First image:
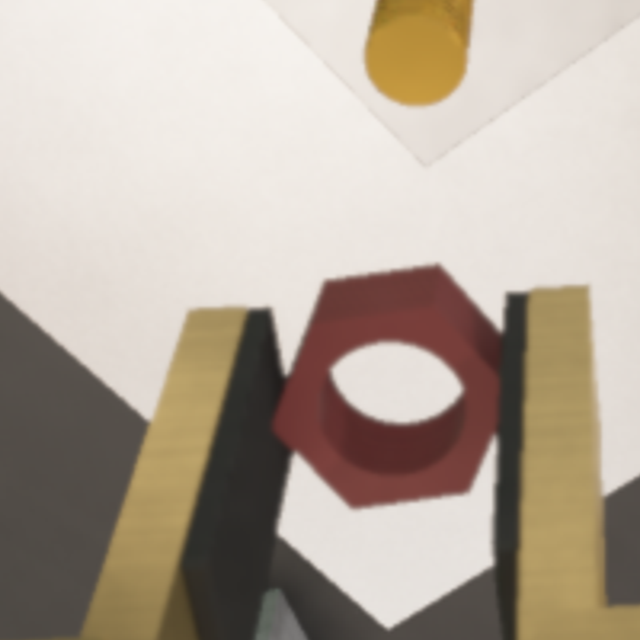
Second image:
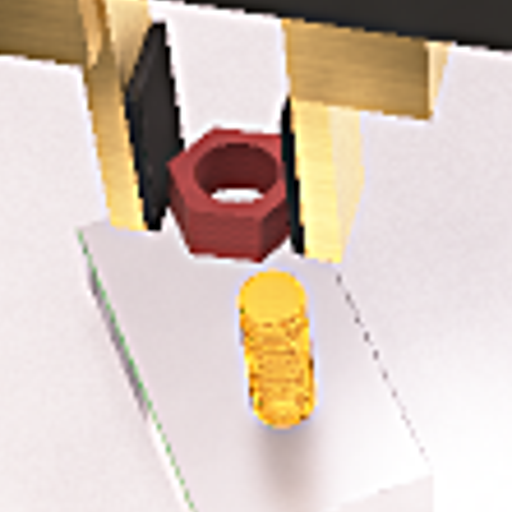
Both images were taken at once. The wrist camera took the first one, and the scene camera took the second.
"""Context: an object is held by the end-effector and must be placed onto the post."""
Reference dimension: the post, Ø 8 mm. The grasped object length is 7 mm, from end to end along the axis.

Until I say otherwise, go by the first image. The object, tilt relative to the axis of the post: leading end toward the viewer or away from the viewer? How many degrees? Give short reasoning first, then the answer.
Leading end at (400, 360)
10 mm back along its center line: (387, 436)
If it were straight, that would be at (386, 461)
The difference has a component of 22.8 px toward the viewer
At about 13.38 px/mm, that's 22.8 / 13.38 = 1.7 mm
Its rear end leans asin(1.7 / 10) = 10° that way, so its leading end points away from the viewer
Final answer: away, 10°
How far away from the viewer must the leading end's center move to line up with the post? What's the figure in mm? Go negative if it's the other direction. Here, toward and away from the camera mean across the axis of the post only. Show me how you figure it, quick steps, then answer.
The first image: leading end at (400, 360), post at (414, 63)
The second image: leading end at (237, 218), post at (271, 296)
Let g be the gap along the axis, d the offset away from the first image's camera, and s the offset to the right in the first image
s ≈ 2.0 mm
In the first image it looks 18.8 mm out along the axis: 0.46 g + 0.89 d - 0.01 s = 18.8
In the second image it looks 8.8 mm out along the axis: 0.57 g - 0.68 d - 0.46 s = 8.8
Solving: g = 26.2 mm, d = 7.6 mm
Final answer: -7.6
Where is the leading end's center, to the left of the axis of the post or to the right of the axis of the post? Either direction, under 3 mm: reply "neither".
neither
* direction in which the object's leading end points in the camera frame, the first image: [-0.02, -0.33, 0.94]
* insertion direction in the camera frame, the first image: [-0.01, -0.48, 0.87]
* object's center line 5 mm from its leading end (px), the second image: (237, 184)
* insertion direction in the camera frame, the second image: [-0.03, 0.62, 0.78]
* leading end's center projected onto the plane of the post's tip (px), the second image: (255, 353)
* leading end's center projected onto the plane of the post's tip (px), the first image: (428, 155)
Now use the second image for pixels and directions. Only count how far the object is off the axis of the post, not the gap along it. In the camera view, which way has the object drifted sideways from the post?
To the left
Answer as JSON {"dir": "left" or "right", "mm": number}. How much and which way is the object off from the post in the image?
{"dir": "left", "mm": 2.6}
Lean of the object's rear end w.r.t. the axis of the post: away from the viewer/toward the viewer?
away
